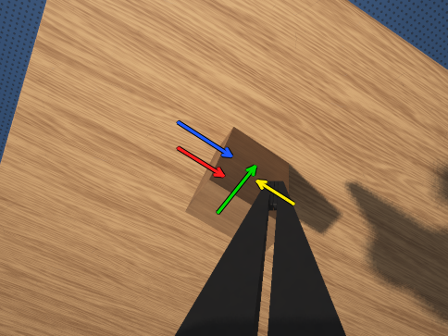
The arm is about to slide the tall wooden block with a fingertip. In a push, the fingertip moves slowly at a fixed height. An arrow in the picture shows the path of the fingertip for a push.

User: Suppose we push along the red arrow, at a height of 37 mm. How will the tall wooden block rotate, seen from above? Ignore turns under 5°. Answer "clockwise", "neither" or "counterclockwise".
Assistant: counterclockwise
